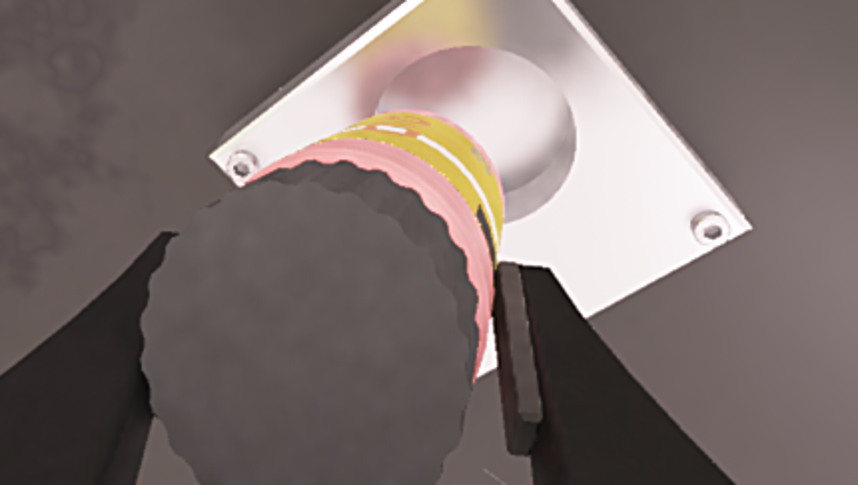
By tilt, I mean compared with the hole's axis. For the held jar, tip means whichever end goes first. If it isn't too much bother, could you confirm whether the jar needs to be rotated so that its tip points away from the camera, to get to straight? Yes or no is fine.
No

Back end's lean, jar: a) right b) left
b

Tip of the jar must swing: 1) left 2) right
1

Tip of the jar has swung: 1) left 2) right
2

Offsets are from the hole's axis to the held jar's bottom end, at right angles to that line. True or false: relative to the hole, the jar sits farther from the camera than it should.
True

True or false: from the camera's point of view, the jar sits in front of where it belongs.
False

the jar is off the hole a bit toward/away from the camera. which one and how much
away, 3.8 mm

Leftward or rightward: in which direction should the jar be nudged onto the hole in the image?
Rightward

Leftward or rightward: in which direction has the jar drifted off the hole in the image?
Leftward
